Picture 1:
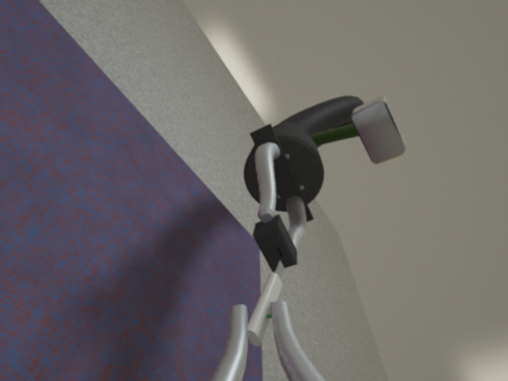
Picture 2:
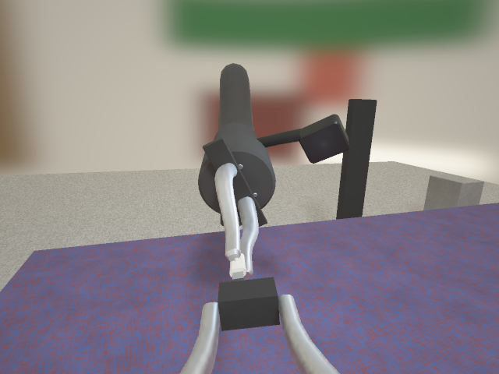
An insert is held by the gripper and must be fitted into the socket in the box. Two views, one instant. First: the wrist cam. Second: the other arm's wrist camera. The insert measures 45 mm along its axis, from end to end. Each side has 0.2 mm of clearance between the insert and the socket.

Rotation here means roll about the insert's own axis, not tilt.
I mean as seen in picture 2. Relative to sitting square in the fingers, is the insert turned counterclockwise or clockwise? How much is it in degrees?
clockwise, 21°

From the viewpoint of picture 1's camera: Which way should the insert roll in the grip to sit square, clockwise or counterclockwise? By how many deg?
clockwise, 21°

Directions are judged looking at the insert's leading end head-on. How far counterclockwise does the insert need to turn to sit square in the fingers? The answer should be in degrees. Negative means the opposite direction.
21
